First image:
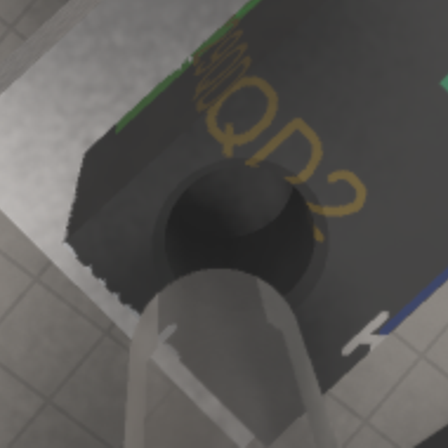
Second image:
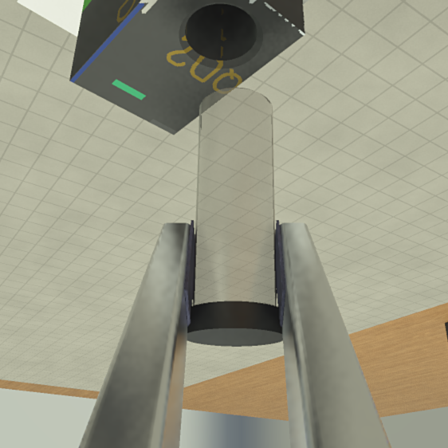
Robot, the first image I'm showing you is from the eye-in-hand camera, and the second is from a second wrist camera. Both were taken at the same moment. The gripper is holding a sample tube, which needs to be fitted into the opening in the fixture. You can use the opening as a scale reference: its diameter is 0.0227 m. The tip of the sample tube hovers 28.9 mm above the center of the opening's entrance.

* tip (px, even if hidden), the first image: [216, 352]
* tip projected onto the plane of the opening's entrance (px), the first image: [208, 251]
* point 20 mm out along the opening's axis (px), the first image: [250, 308]
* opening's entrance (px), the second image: [221, 38]
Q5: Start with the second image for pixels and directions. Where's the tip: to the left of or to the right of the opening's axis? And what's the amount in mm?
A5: right, 4.7 mm
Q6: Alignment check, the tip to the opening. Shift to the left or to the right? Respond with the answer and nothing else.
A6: left
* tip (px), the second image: [236, 107]
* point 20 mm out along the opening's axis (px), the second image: [220, 87]
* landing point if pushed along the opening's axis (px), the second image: [236, 34]
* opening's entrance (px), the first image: [241, 243]
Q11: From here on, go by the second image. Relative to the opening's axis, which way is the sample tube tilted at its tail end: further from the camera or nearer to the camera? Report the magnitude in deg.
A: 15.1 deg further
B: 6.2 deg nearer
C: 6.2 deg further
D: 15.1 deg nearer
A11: C
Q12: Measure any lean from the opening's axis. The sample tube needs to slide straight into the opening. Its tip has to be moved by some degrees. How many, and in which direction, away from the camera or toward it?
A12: 6.2 degrees, away from the camera.
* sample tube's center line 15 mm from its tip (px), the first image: [223, 409]
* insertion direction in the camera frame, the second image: [0.00, -0.90, 0.44]
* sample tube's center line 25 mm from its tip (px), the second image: [235, 186]
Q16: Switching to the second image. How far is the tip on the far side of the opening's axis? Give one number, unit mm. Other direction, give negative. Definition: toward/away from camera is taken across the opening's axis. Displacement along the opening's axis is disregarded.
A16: -1.5
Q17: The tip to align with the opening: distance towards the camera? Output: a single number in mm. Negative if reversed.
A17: -1.5
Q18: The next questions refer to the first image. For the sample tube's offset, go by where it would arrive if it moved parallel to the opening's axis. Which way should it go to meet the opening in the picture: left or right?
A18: Right
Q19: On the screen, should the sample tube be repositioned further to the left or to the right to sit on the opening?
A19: It should be repositioned further to the right.
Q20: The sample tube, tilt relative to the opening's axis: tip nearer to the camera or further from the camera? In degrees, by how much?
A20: further, 6.1 deg
